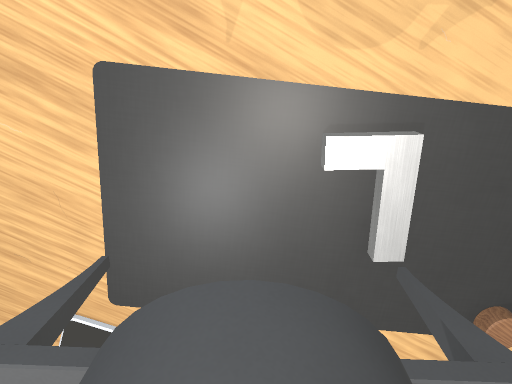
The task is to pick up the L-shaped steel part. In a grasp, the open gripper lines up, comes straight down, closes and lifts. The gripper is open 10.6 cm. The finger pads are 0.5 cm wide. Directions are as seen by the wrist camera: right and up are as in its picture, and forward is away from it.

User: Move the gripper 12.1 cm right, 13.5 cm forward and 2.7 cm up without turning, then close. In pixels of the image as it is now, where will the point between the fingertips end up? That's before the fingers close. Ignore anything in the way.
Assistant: (405, 191)

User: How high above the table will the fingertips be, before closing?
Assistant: 2.8 cm

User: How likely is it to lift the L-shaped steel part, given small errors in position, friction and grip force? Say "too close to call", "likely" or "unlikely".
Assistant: unlikely
